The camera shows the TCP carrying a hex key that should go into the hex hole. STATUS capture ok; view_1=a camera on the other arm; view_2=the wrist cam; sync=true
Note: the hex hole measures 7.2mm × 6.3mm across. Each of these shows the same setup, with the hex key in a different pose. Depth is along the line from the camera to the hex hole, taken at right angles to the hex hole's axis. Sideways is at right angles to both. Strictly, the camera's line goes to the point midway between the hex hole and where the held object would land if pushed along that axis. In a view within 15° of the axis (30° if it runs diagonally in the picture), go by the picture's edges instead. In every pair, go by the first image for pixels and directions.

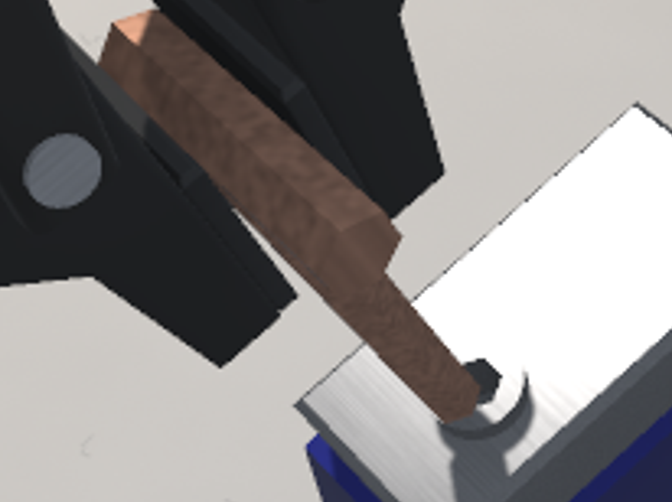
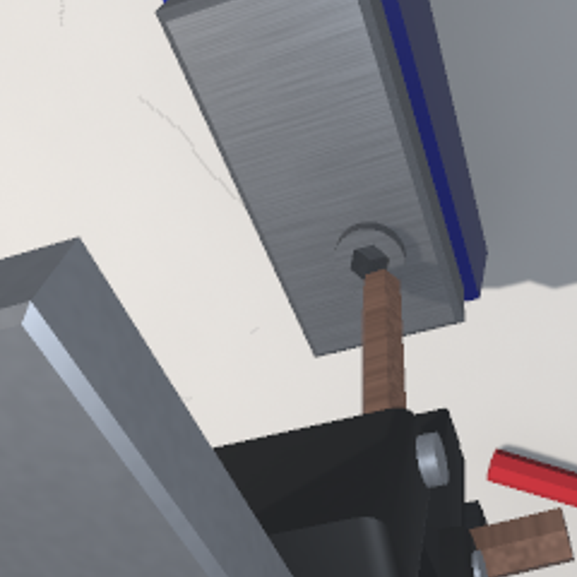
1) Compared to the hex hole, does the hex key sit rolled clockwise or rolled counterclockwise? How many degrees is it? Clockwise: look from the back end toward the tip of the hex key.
Counterclockwise, 1 deg
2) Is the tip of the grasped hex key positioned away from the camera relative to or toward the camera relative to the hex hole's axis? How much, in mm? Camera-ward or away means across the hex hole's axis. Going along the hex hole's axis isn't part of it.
Toward, 1.8 mm
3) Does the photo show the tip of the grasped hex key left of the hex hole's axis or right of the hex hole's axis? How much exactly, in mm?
Left, 2.9 mm
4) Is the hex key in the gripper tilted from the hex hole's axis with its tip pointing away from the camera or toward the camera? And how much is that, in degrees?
Away, 4 deg
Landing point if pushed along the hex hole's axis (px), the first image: [460, 407]

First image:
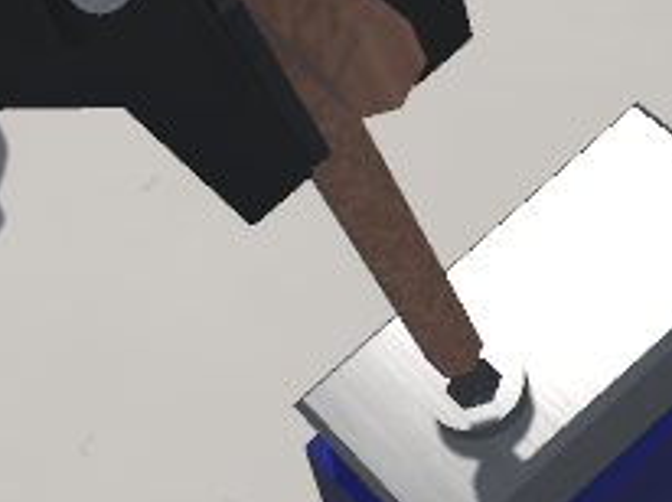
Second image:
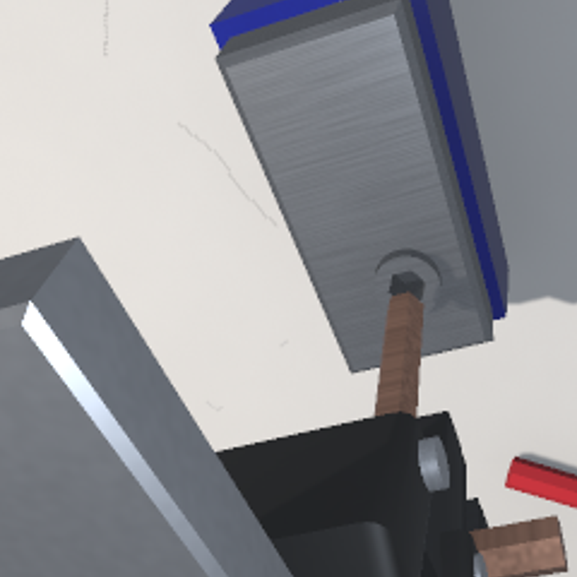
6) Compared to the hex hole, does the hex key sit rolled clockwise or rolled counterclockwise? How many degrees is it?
0 deg
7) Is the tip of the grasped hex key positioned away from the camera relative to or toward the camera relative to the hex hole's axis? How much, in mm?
0.0 mm
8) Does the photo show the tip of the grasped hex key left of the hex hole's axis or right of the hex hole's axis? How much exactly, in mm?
0.0 mm
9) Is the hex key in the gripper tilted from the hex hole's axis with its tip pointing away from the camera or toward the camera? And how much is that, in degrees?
0 deg
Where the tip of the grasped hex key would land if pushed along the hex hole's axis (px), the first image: [473, 383]

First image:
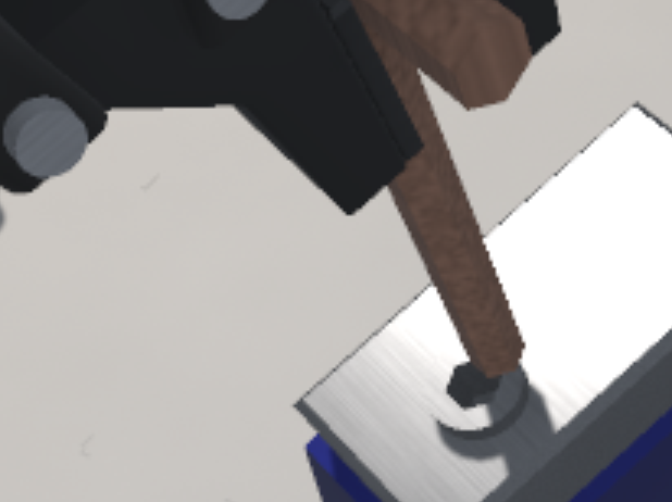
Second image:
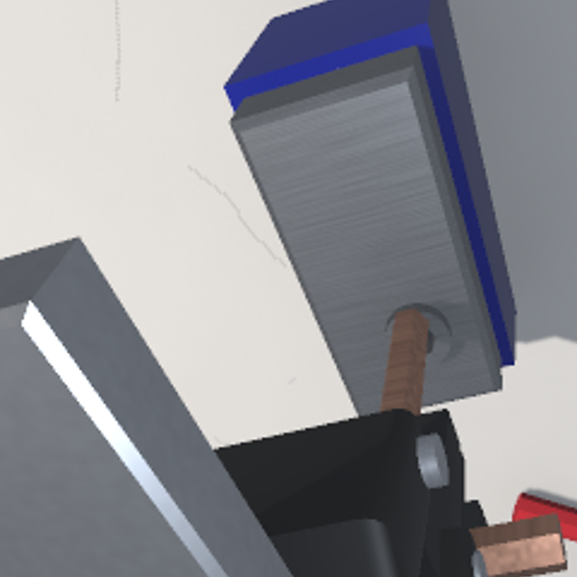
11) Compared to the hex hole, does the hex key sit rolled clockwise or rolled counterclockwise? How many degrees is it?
0 deg
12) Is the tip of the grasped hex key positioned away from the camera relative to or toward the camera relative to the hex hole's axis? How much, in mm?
Away, 1.0 mm
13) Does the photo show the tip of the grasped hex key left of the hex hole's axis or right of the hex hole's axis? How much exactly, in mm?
Right, 4.2 mm
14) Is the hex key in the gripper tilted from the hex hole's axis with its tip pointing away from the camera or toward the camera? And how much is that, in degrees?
Toward, 1 deg
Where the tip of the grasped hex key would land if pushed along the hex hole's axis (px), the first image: [501, 360]

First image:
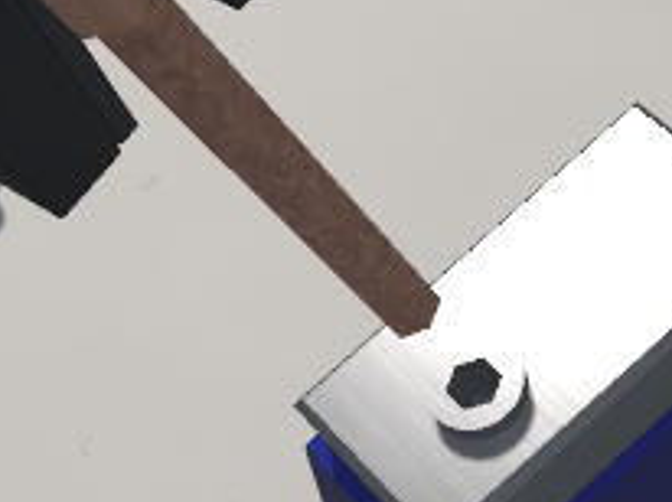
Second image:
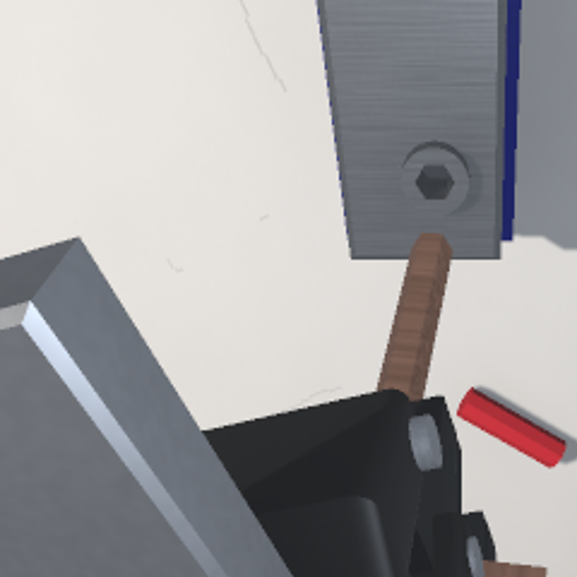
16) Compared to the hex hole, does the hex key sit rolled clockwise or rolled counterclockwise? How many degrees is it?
Clockwise, 2 deg
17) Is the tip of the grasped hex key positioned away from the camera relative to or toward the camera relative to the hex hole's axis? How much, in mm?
Toward, 1.1 mm
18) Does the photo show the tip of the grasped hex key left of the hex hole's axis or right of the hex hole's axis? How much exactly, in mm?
Left, 1.6 mm
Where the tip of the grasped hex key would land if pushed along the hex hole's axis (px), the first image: [466, 397]

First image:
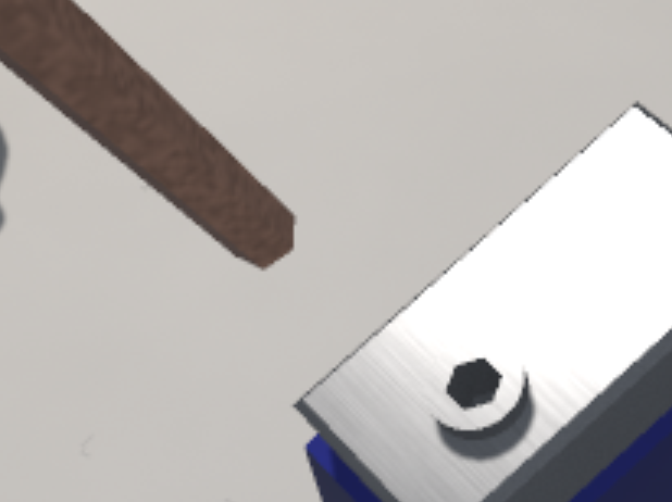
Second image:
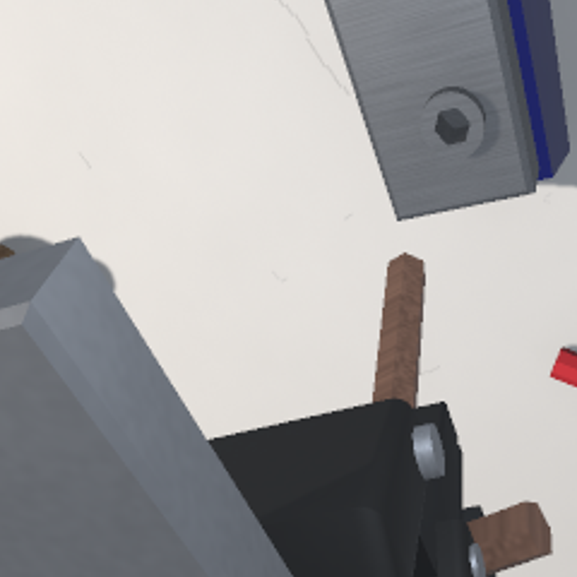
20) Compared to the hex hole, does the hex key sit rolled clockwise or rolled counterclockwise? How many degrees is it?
Counterclockwise, 17 deg
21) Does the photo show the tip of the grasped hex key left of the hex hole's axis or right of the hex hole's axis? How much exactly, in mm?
Left, 9.7 mm
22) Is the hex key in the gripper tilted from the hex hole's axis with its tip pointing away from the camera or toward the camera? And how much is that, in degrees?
Away, 6 deg
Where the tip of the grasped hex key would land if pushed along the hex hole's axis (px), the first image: [392, 406]
